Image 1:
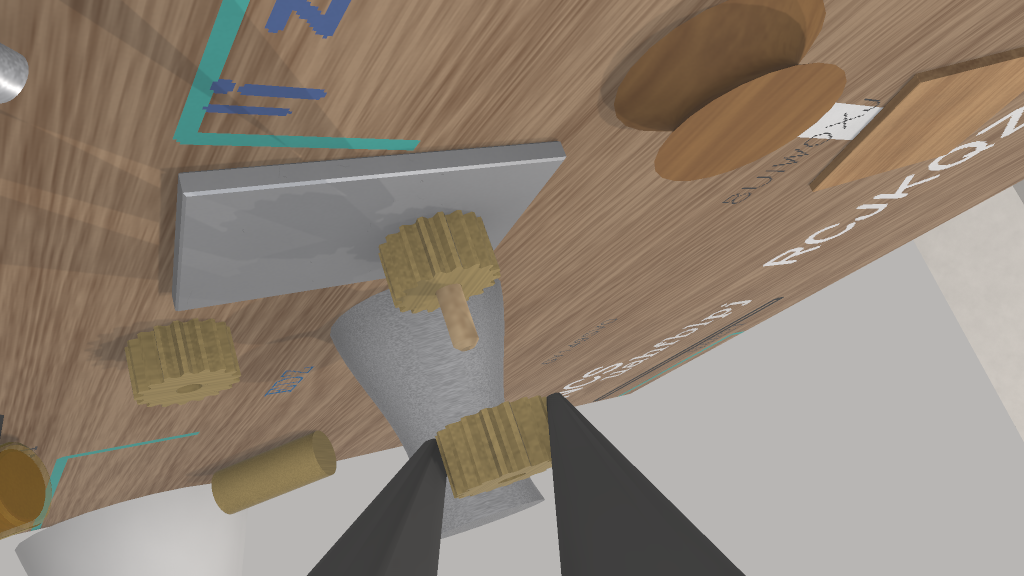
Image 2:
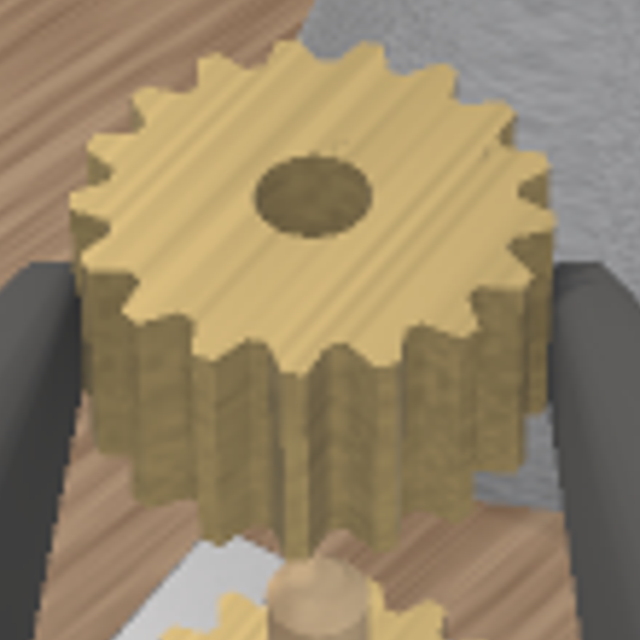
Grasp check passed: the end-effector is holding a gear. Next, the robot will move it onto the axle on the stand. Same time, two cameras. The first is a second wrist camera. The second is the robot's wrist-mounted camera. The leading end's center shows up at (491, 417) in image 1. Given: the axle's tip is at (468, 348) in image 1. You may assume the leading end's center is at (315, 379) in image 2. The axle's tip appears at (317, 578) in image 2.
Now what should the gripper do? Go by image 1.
It's lined up and straight, so slide it straight on.
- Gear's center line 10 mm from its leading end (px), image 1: (505, 459)
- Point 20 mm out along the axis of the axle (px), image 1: (495, 428)
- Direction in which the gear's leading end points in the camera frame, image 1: [-0.32, -0.89, 0.31]
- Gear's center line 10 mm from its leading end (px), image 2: (313, 254)
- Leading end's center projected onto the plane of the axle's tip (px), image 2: (317, 578)
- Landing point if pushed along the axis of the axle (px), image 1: (468, 348)
